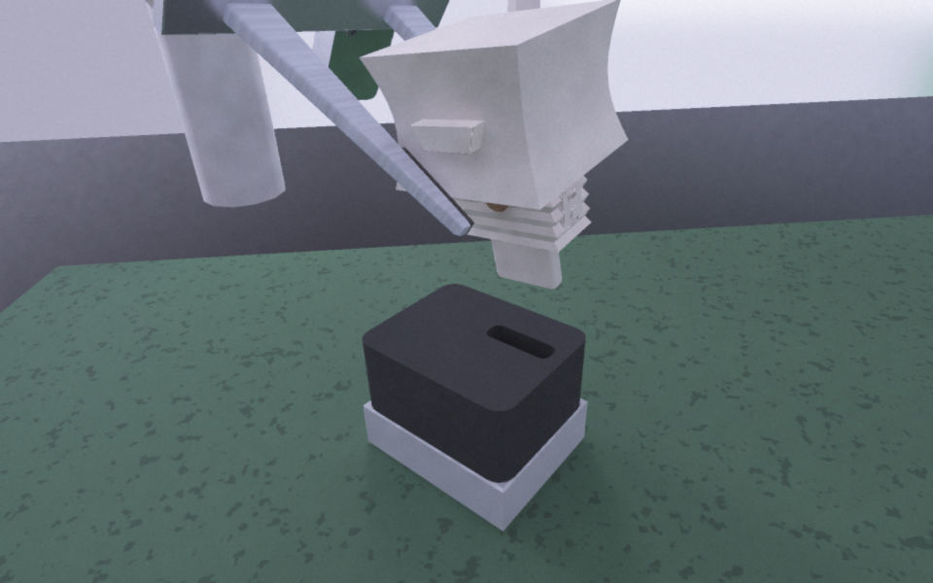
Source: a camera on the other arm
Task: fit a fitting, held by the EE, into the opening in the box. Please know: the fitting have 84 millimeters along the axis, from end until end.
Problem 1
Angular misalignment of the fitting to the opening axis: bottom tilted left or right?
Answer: right

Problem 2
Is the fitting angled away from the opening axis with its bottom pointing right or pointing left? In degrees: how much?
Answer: right, 9°

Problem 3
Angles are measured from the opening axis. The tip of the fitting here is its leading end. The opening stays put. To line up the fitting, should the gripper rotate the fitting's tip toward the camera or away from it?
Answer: Rotate the tip 3° toward the camera.

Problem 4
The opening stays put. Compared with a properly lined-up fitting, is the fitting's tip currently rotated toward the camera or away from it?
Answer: The tip is rotated 3° away from the camera.

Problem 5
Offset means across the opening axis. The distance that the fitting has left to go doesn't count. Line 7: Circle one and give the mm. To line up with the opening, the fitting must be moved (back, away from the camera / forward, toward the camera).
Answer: Back, away from the camera, 2 mm

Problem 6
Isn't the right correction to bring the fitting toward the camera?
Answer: No
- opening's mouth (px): (520, 341)
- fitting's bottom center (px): (529, 278)
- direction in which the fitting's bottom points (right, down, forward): [0.20, 0.84, 0.51]
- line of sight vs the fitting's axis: 59°
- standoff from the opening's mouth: 28 mm
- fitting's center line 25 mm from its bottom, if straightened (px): (531, 213)
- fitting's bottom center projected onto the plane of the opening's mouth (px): (527, 343)
